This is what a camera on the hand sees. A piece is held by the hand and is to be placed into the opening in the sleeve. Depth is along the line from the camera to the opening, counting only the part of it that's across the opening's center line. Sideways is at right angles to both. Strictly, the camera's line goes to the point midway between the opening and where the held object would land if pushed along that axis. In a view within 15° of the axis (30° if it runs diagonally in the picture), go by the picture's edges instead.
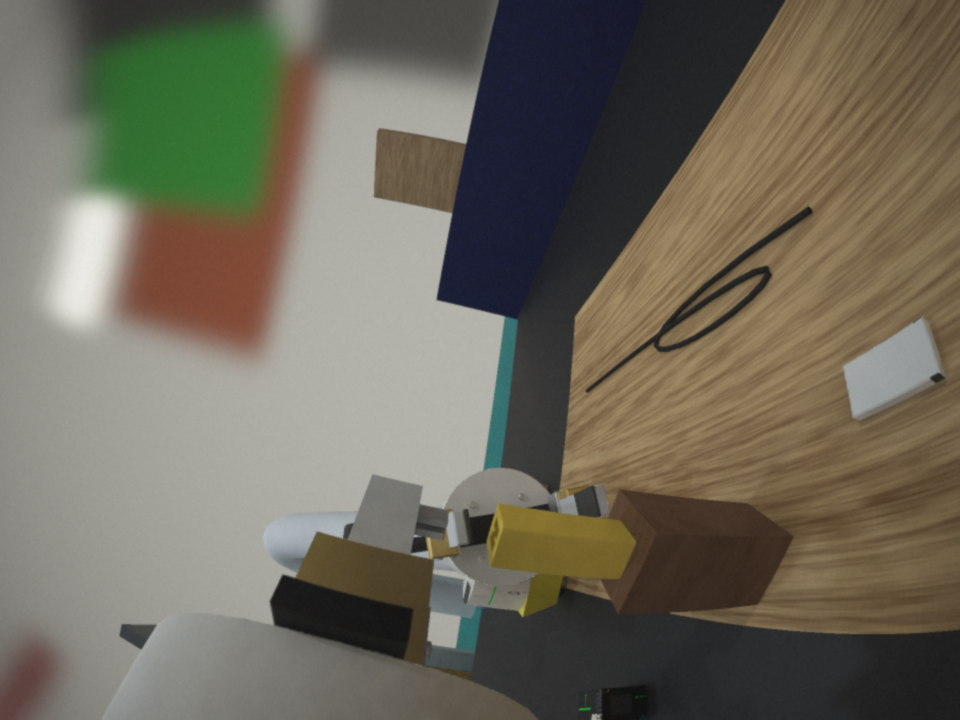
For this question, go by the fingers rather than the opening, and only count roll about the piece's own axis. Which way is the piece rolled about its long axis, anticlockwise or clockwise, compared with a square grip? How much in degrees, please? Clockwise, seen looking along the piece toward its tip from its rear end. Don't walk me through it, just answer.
12 degrees anticlockwise

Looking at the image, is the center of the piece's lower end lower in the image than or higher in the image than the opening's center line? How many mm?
0.2 mm higher

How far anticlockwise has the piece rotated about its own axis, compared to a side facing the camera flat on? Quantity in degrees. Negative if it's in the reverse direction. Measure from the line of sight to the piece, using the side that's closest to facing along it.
-30

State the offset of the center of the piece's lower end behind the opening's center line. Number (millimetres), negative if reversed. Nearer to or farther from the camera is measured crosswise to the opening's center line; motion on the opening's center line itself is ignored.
6.4

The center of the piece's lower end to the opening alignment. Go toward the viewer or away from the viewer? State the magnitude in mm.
6.4 mm toward

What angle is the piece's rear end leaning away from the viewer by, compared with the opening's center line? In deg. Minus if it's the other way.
0

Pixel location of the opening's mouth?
(494,534)

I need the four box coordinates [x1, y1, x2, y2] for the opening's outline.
[490, 516, 498, 552]

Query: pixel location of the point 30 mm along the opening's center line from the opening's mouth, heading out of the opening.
(400,516)

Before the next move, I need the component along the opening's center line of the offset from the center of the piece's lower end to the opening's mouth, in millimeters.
15.0

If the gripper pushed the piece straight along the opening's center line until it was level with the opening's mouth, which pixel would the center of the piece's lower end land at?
(490,533)
